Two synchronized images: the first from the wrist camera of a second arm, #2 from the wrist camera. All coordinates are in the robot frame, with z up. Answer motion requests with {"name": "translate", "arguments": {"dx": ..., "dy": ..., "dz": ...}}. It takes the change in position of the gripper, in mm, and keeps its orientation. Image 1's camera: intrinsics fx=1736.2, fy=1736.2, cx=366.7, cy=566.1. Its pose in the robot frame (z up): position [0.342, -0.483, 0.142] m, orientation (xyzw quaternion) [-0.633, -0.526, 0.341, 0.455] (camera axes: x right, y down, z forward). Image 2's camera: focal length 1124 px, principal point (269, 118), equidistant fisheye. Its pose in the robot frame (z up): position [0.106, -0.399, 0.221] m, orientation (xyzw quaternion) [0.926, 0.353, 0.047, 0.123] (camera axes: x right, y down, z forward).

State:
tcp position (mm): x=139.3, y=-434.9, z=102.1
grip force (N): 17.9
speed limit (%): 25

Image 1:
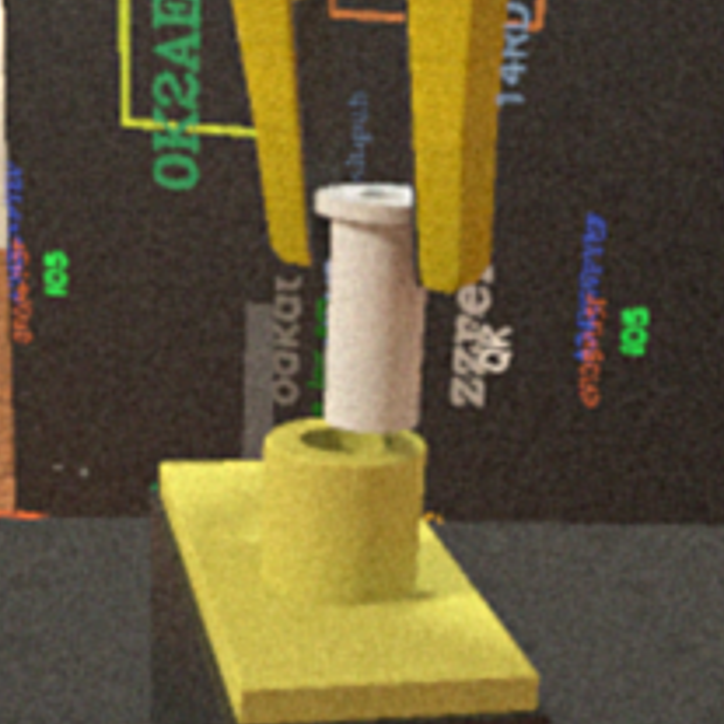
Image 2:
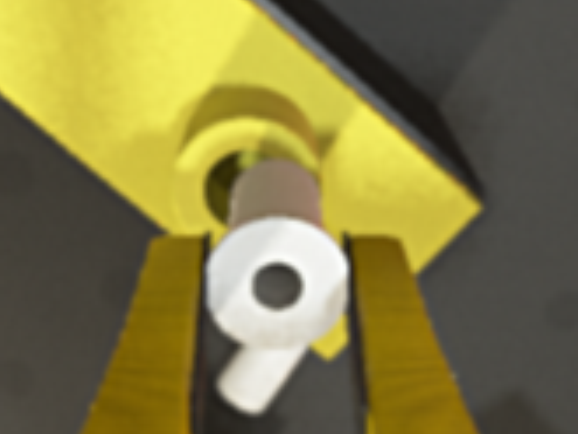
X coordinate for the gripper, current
139.3 mm

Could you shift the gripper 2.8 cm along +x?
{"name": "translate", "arguments": {"dx": 28.0, "dy": 0.0, "dz": 0.0}}
